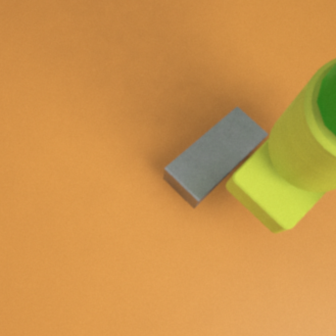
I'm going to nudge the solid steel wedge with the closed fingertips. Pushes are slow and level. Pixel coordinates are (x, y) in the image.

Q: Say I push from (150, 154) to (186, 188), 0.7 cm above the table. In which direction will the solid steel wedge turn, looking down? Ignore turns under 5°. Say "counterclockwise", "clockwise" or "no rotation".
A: counterclockwise
